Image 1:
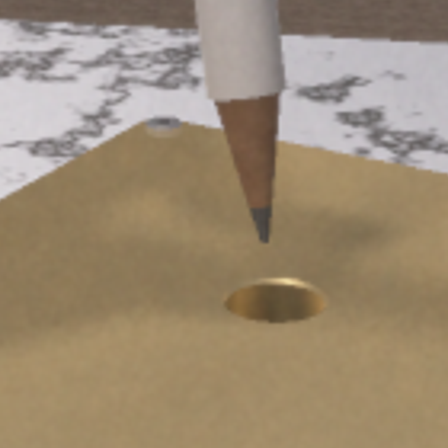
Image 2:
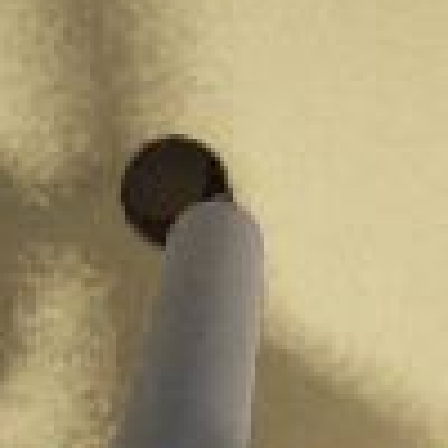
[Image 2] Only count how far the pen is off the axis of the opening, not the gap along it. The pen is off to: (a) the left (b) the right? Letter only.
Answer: b

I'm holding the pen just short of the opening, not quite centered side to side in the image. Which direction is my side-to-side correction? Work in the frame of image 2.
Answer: Leftward.

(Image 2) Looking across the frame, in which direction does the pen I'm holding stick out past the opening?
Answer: To the right.

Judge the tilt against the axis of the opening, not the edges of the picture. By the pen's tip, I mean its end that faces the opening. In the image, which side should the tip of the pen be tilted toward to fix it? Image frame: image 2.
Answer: Left

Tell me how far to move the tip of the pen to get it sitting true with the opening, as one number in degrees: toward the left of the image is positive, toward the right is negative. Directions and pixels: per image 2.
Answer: 7°

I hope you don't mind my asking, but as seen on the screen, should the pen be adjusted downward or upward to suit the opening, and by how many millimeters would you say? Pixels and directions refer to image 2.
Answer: Downward, 0.9 mm

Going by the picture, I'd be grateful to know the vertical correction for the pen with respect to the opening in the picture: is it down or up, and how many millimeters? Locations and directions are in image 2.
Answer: Down, 0.9 mm

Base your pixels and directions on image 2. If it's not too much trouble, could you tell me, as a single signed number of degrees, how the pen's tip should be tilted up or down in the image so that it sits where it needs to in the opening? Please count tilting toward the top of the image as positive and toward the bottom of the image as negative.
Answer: -12°
